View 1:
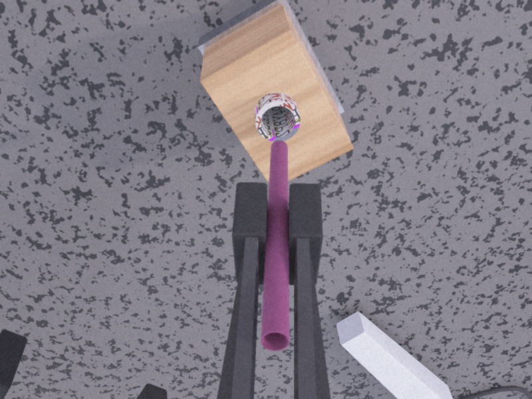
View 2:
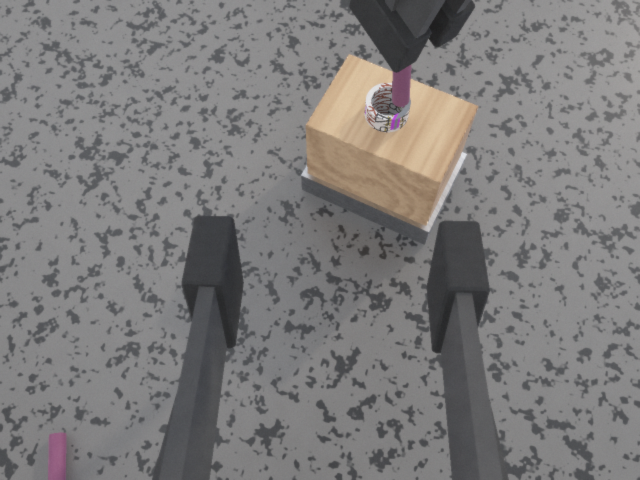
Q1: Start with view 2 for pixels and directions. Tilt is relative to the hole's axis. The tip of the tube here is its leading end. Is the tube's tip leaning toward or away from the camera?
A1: It's leaning away from the camera.
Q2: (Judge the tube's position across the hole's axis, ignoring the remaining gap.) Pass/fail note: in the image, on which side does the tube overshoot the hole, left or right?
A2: Right
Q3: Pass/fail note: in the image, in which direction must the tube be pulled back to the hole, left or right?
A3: Left
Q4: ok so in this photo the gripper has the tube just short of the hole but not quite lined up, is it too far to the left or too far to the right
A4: too far to the right
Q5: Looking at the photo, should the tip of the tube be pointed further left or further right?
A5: It should be pointed further left.
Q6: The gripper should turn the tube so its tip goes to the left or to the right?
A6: So the tip goes to the left.
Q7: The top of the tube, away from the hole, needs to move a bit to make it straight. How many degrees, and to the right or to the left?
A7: 5° to the right
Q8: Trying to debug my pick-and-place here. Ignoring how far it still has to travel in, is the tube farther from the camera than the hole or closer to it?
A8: Closer
